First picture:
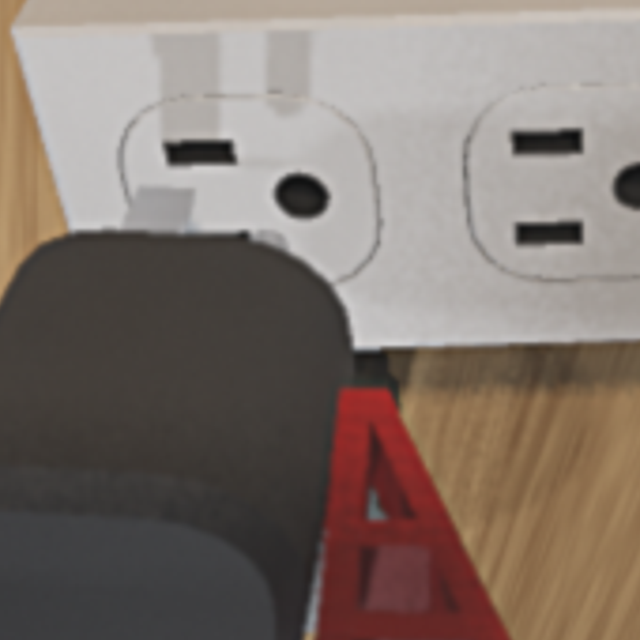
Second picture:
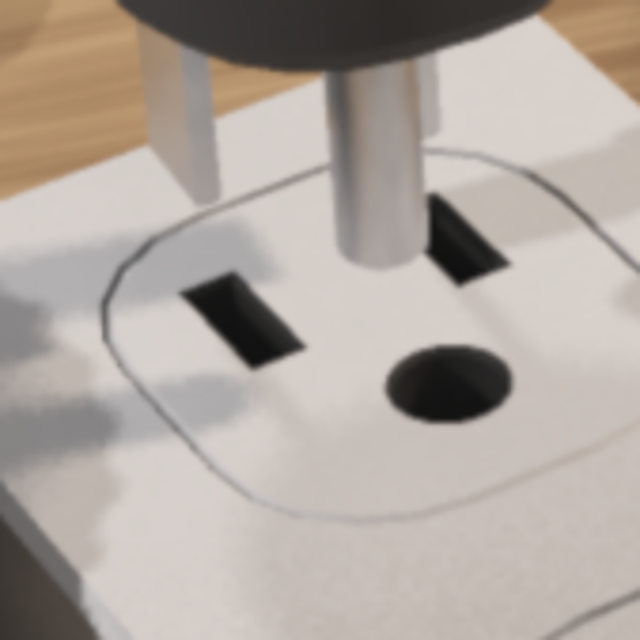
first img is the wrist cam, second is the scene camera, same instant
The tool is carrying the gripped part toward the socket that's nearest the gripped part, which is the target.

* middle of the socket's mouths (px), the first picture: x=252, y=198
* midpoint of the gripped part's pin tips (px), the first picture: x=218, y=241
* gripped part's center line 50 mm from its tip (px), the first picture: x=110, y=556
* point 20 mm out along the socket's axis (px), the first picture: x=226, y=299
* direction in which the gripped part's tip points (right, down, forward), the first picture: [0.01, -0.63, 0.78]
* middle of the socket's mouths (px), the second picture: x=393, y=327
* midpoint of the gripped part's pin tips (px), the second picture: x=335, y=193
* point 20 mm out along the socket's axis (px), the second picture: x=366, y=2
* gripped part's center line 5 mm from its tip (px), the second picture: x=329, y=110
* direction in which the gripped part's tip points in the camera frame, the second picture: [0.04, 0.70, 0.72]
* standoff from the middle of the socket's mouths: 0.0072 m
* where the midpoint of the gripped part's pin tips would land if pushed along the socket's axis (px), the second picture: x=345, y=304
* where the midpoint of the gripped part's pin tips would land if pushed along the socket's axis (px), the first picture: x=227, y=206

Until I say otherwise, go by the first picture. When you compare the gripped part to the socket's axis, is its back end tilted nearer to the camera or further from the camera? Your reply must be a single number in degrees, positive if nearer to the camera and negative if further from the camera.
1

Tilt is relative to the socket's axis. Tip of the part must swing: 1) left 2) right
1

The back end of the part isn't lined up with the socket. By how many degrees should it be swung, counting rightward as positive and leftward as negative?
+2°

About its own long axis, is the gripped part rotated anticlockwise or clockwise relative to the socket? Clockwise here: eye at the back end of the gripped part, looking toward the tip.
clockwise

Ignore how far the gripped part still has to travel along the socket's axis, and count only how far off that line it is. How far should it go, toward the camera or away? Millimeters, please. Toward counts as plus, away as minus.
+2.2 mm

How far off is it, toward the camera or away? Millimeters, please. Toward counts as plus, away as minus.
-2.2 mm
